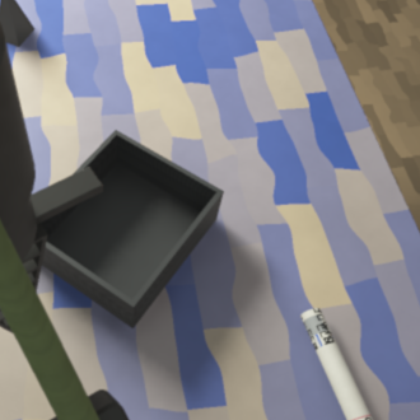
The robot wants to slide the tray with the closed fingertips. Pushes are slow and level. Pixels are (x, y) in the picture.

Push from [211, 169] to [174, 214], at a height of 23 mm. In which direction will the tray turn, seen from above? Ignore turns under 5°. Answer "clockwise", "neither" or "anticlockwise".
clockwise
